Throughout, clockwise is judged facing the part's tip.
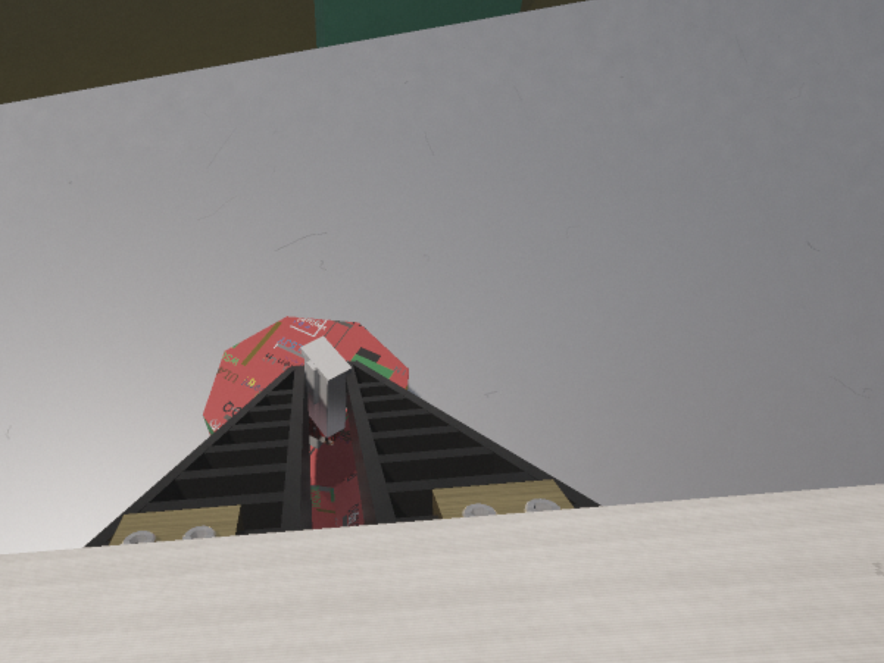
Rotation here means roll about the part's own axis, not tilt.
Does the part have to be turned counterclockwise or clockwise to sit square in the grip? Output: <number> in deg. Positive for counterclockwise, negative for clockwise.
30

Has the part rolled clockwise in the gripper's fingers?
yes

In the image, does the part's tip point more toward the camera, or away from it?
away
